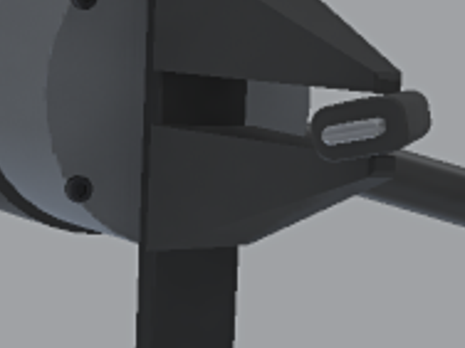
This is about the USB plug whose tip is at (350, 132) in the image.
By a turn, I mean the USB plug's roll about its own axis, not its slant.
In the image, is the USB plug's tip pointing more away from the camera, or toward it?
toward

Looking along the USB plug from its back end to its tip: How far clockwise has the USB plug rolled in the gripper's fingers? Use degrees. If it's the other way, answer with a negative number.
14
